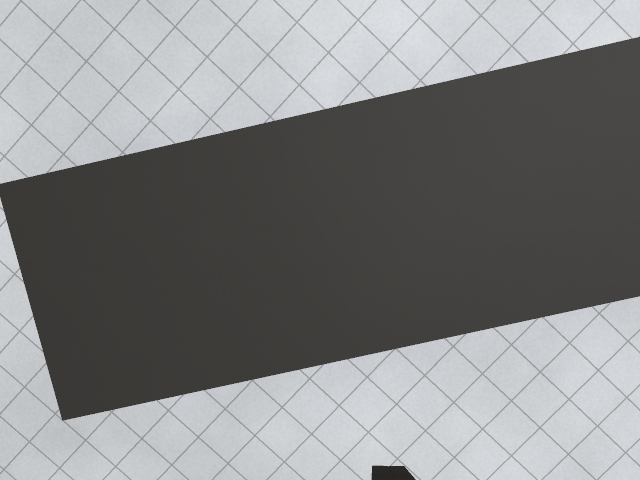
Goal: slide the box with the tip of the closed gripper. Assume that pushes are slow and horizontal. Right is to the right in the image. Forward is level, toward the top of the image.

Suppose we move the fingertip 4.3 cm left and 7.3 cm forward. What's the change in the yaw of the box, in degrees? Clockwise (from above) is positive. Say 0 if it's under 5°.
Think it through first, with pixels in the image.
The push goes from [387, 477] to [225, 212].
In the image, it goes mostly up.
The center of mass is at [338, 233].
The push's line passes left of the center of mass.
Pushing up, left of the center of mass, turns it clockwise.
Answer: 30
